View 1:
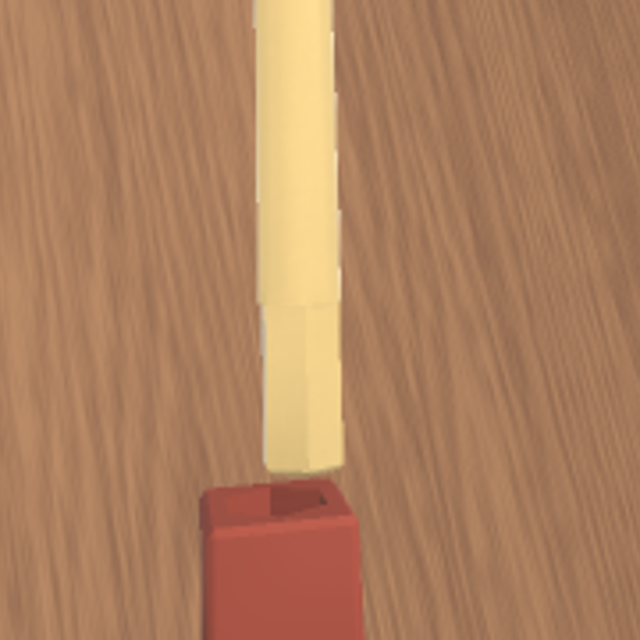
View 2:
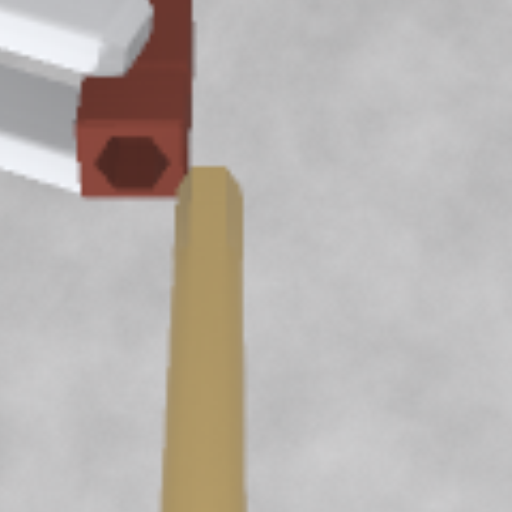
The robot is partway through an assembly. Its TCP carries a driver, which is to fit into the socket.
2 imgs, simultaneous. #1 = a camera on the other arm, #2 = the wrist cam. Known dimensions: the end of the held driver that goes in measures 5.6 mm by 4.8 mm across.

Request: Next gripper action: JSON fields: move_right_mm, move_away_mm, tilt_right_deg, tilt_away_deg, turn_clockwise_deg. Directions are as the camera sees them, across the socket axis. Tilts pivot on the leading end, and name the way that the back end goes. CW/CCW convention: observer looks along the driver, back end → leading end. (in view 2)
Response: {"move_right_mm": -6.7, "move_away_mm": -1.9, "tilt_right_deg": 0, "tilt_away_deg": -1, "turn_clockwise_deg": 0}
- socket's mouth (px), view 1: (275, 501)
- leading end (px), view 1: (303, 467)
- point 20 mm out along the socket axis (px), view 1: (267, 146)
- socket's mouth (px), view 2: (132, 163)
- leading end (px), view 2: (209, 186)
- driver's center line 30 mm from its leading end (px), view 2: (203, 476)
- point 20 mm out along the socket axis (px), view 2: (114, 335)
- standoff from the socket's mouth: 0.2 mm
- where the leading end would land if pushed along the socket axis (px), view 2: (209, 184)
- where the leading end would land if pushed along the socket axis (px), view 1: (303, 470)
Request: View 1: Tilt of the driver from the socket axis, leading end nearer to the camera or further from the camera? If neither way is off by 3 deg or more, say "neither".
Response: neither
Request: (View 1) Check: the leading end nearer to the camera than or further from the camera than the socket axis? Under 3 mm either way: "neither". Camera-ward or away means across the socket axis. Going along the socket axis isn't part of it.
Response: further
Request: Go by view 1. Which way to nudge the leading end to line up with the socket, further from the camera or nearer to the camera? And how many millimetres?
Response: nearer, 6.7 mm
